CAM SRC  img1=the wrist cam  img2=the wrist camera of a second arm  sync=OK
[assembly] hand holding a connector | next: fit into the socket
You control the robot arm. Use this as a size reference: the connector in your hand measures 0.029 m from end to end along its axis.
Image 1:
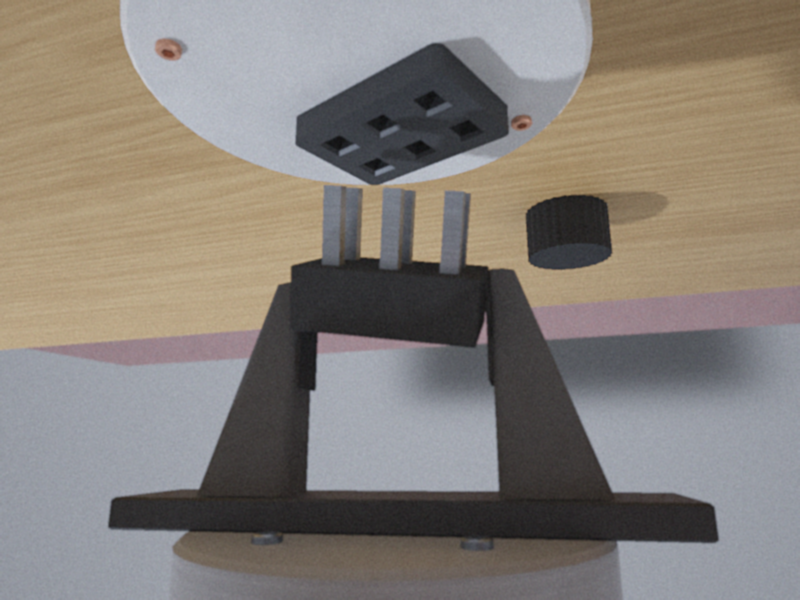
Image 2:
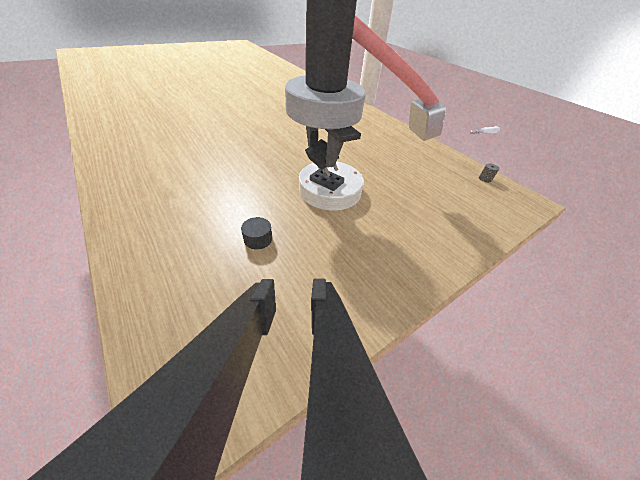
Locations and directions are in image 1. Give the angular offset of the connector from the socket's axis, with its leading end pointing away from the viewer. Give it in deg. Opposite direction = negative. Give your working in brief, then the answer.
If it were straight, the connector would be seen about 64° from end-on
It's seen about 89° from end-on
Its tail end leans 89 - 64 = 25° away from the viewer, so its leading end points toward the viewer
=> -25
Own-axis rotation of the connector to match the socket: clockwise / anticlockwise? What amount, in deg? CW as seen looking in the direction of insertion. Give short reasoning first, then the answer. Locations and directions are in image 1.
Across its leading end, its midline runs from [336, 186] to [467, 192]
Matched to the socket, that would run from [352, 187] to [456, 191]
So it's rolled about 27° clockwise
=> 27 deg anticlockwise
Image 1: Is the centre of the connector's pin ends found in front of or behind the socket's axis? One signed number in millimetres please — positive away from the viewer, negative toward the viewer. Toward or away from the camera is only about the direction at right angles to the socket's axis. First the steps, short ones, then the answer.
Image 1: leading end at [400, 189], socket at [400, 138]
Image 2: leading end at [328, 168], socket at [327, 177]
Let g be the gap along the axis, d the offset away from image 1's camera, and s the offset to the right in image 1
s ≈ 0.0 mm
In image 1 it looks 9.9 mm out along the axis: 0.86 g + 0.51 d = 9.9
In image 2 it looks 0.0 mm across the axis (right is positive): -0.94 d + 0.34 s = 0.0
Solving: g = 11.5 mm, d = 0.0 mm
=> 0.0
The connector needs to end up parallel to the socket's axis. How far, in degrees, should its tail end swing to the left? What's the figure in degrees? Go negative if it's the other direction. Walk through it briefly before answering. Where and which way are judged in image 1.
Leading end at [400, 189]
20 mm back along its center line: [396, 285]
If it were straight, that would be at [400, 282]
The difference has a component of 5.1 px to the left
At about 4.9 px/mm, that's 5.1 / 4.9 = 1.0 mm
Its tail end leans asin(1.0 / 20) = 3° that way, so its leading end points to the right
=> -3
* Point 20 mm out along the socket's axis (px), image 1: [400, 227]
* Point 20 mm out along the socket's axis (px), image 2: [328, 162]
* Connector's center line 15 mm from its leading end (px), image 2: [323, 159]
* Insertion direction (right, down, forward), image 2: [-0.07, 0.66, 0.75]
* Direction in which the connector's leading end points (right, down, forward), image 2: [0.35, 0.57, 0.74]
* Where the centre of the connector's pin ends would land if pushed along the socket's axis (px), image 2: [327, 176]
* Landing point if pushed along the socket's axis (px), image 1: [400, 138]
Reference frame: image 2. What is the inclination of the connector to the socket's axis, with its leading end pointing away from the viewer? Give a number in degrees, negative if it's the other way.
+6
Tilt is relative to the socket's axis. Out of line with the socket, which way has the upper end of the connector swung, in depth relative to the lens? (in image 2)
Toward the lens
